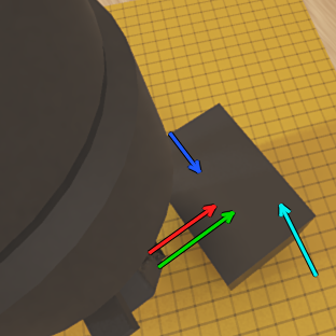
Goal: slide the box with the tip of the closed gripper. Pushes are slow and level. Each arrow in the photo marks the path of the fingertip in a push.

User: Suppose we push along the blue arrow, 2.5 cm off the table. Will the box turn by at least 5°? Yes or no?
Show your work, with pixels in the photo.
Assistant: The push goes from (170, 133) to (198, 171).
In the photo, it goes mostly down.
The center of mass is at (225, 204). Projected to the push's height, it's at (226, 208).
The push's line passes through the center of mass.
Pushing down, through the center of mass, slides it with almost no turn.
Answer: No
